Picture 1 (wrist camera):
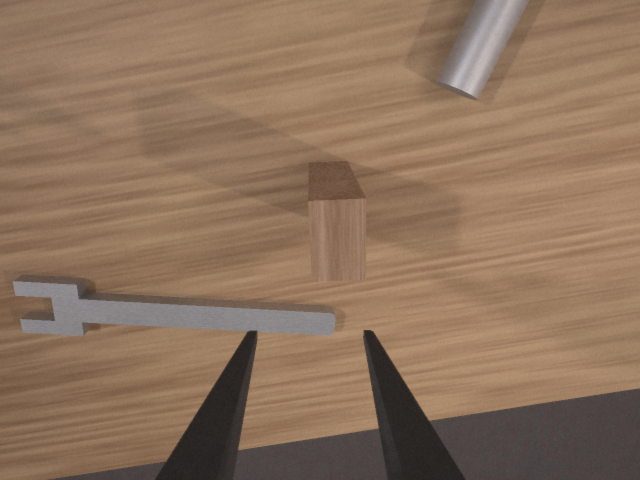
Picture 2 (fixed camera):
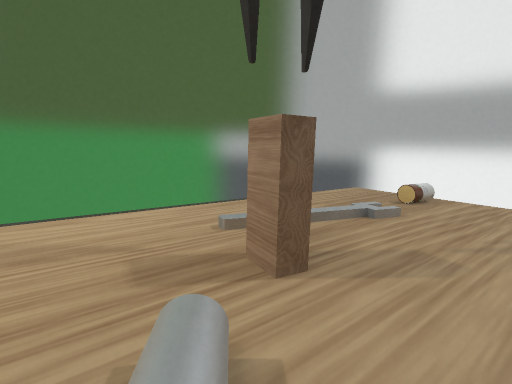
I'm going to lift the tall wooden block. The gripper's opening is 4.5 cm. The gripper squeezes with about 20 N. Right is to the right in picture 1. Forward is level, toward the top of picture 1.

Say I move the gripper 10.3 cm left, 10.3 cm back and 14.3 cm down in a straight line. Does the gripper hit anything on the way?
No.
